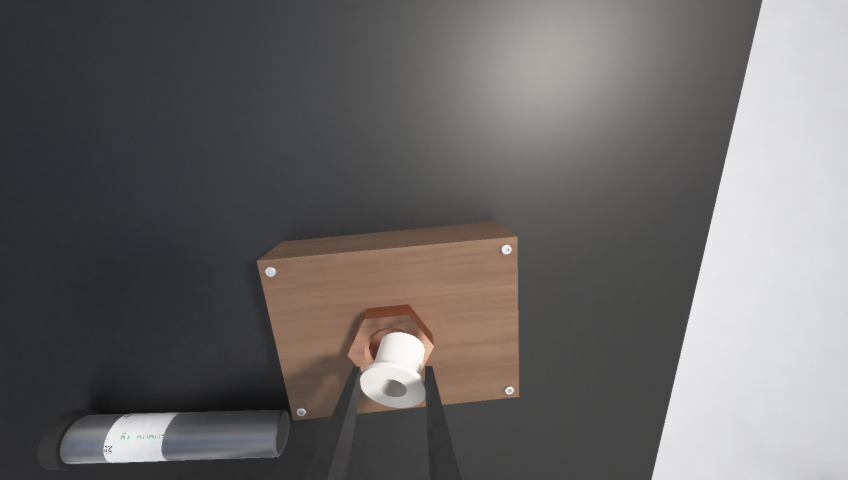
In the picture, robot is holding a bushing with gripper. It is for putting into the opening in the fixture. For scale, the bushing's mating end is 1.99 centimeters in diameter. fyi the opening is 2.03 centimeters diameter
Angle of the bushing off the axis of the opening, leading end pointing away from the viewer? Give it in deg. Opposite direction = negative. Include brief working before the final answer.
Leading end at (402, 347)
10 mm back along its center line: (397, 367)
If it were straight, that would be at (402, 361)
The difference has a component of 6.7 px away from the viewer
At about 2.08 px/mm, that's 6.7 / 2.08 = 3.2 mm
Its rear end leans asin(3.2 / 10) = 19° that way, so its leading end points toward the viewer
Final answer: -19
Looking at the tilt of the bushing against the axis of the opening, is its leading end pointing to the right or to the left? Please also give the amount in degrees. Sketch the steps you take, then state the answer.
Leading end at (402, 347)
10 mm back along its center line: (397, 367)
If it were straight, that would be at (402, 361)
The difference has a component of 4.0 px to the left
At about 2.39 px/mm, that's 4.0 / 2.39 = 1.7 mm
Its rear end leans asin(1.7 / 10) = 10° that way, so its leading end points to the right
Final answer: right, 10 deg
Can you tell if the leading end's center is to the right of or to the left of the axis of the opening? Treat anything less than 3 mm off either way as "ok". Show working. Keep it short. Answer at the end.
Leading end at (402, 347), opening at (390, 350)
Gap along the axis ≈ 4.7 mm
Pushed straight in, it lands at (402, 342)
Its miss has a component of 11.2 px to the right
Scale that way ≈ 2.18 px/mm
Offset = 11.2 / 2.18 = 5.1 mm
Final answer: right
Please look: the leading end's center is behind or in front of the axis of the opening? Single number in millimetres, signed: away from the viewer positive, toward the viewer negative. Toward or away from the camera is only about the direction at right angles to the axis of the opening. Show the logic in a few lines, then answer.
Leading end at (402, 347), opening at (390, 350)
Gap along the axis ≈ 4.7 mm
Pushed straight in, it lands at (402, 342)
Its miss has a component of 9.3 px toward the viewer
Scale that way ≈ 1.92 px/mm
Offset = 9.3 / 1.92 = 4.8 mm
Final answer: -4.8
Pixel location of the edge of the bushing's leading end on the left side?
(380, 344)
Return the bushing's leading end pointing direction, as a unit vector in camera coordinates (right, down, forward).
[0.15, -0.55, 0.83]
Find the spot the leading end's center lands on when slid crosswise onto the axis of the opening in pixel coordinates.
(390, 356)
